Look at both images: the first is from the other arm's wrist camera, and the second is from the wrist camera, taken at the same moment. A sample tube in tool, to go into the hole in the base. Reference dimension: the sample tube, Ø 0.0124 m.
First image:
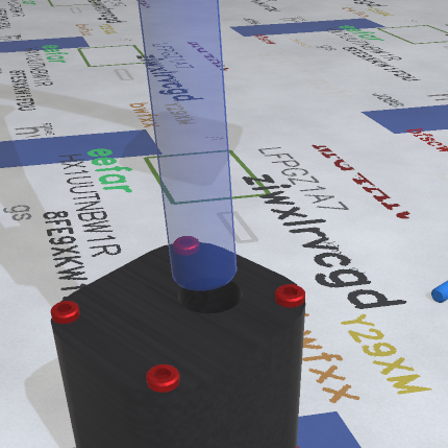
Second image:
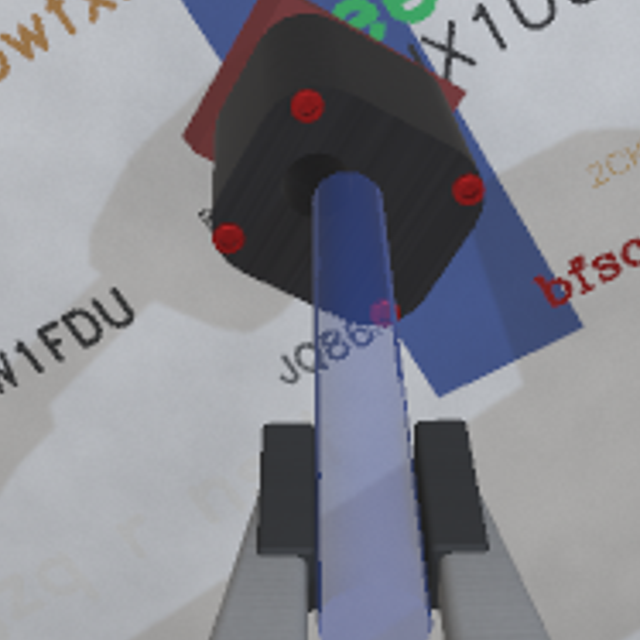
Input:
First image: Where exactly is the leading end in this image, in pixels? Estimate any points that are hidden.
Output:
(204, 275)
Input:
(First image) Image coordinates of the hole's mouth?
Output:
(210, 294)
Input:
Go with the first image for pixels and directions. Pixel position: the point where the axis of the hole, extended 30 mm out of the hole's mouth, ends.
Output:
(205, 155)
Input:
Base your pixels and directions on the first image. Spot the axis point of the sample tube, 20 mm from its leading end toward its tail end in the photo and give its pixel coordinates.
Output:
(195, 177)
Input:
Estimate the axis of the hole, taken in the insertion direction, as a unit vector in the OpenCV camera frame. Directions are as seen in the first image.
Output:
[0.11, 0.78, 0.61]
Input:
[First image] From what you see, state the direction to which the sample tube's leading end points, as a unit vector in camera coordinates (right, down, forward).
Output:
[0.15, 0.82, 0.55]
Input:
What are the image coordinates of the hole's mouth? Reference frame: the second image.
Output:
(317, 185)
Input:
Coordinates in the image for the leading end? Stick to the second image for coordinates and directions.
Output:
(347, 200)
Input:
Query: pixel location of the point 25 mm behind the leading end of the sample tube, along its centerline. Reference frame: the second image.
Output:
(352, 276)
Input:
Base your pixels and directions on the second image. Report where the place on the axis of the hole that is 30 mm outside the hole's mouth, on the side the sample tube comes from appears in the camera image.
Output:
(328, 262)
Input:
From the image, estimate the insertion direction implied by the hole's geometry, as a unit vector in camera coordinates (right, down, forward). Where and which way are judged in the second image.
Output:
[-0.05, -0.45, 0.89]
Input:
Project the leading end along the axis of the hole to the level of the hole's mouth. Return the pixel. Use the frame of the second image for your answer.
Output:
(343, 183)
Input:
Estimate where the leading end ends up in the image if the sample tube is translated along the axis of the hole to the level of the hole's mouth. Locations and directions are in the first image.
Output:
(205, 308)
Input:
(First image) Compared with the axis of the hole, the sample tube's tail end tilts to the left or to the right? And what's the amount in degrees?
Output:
2.9 degrees left
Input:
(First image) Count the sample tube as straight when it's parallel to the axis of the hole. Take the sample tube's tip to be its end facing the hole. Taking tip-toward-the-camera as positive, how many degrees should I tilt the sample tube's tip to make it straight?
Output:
-3.8 degrees
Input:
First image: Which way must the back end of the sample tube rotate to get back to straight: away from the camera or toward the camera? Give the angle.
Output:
Toward the camera, 3.8°
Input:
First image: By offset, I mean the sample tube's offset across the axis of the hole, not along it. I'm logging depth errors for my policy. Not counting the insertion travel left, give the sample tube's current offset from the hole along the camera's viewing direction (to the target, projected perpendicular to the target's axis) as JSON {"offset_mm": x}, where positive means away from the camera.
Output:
{"offset_mm": -4.7}
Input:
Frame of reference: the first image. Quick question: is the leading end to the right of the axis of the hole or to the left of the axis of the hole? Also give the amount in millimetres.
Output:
0.9 mm left
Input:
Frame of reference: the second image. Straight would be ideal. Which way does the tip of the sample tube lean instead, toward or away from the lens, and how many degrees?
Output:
Toward the lens, 3.3°
